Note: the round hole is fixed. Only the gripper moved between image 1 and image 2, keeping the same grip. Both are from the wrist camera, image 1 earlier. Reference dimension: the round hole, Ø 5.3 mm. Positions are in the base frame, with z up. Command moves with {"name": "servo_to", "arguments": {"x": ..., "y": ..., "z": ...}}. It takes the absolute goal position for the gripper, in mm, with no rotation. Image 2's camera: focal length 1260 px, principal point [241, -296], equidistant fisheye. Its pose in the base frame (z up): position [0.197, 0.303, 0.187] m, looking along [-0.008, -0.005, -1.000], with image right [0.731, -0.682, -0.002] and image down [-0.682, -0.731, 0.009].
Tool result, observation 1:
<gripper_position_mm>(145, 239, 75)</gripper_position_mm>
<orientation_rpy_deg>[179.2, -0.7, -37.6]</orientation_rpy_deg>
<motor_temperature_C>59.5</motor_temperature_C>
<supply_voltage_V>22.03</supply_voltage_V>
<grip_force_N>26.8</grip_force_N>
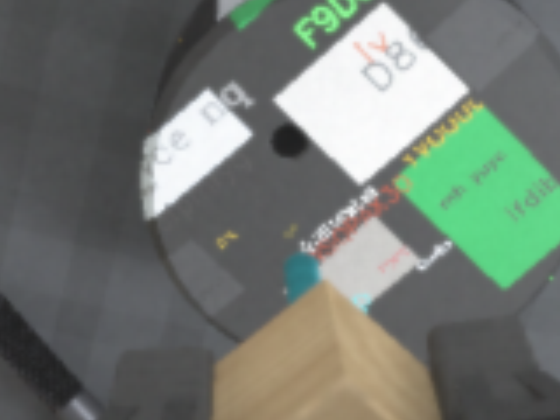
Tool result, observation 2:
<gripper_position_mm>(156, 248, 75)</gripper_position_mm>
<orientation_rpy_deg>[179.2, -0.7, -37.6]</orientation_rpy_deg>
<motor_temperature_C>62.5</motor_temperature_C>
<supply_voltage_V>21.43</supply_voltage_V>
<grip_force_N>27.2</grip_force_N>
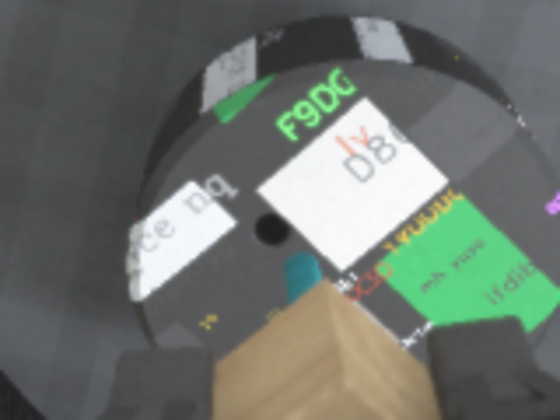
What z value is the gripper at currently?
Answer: 75 mm
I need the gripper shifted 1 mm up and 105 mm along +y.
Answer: {"name": "servo_to", "arguments": {"x": 156, "y": 353, "z": 76}}
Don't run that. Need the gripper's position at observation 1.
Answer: (145, 239, 75)
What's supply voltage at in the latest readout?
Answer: 21.43 V
